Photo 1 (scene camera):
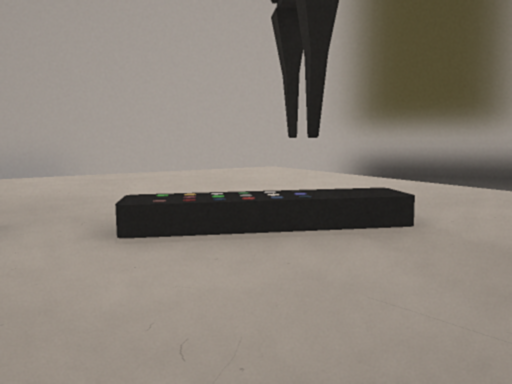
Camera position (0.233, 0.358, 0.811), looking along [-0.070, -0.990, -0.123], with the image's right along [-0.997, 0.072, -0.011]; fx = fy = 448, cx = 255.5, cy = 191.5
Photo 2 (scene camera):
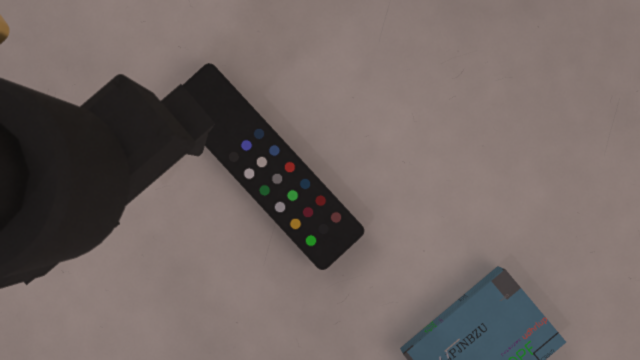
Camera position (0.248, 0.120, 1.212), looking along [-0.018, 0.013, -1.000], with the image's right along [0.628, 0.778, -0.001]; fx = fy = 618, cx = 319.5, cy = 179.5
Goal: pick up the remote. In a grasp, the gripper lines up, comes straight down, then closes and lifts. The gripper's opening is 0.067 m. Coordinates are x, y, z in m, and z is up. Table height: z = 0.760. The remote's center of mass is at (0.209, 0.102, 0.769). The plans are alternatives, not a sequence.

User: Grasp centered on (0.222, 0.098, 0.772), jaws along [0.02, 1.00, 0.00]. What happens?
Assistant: It's held firmly, and lifts cleanly.

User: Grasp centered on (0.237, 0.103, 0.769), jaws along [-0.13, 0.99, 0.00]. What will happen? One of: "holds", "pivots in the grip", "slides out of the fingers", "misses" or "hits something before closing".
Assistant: holds

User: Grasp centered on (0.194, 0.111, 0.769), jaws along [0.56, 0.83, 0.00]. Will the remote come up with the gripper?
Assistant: No

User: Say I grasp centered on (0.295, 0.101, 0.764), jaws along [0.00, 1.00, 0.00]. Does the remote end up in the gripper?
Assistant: No.

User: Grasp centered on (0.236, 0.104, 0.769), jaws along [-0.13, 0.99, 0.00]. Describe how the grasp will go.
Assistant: It's held firmly, and lifts cleanly.

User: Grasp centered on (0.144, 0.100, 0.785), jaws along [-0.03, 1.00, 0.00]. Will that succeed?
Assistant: No

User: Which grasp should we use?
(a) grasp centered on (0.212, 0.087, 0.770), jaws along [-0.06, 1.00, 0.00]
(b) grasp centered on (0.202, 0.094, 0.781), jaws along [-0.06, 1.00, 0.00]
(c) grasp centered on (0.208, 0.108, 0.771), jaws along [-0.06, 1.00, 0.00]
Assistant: (c)

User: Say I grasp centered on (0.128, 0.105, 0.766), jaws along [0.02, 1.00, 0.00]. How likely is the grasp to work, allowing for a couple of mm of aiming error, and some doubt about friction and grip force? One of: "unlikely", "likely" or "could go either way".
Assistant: could go either way

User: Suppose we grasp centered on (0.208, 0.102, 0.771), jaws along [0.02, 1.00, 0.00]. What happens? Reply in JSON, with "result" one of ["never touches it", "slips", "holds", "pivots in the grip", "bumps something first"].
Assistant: {"result": "holds"}
